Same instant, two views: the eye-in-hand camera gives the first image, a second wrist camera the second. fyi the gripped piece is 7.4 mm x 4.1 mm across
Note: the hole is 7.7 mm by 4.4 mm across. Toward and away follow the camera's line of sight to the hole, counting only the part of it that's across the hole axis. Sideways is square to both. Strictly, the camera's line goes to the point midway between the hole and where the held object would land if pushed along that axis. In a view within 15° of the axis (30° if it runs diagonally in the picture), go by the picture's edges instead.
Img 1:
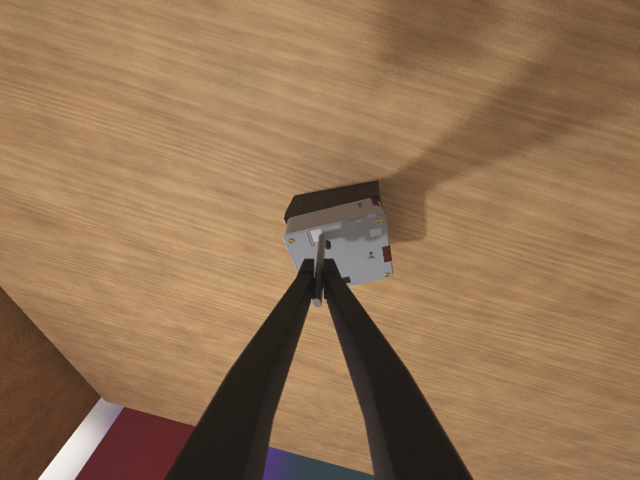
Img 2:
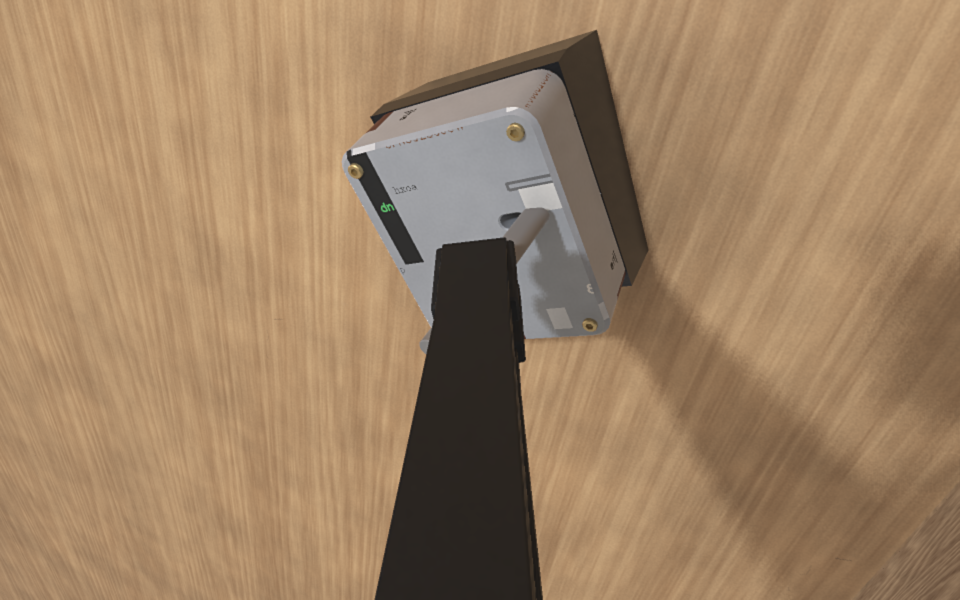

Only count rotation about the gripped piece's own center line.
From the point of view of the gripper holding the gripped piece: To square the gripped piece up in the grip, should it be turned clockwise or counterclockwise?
clockwise
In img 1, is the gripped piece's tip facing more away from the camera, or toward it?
away
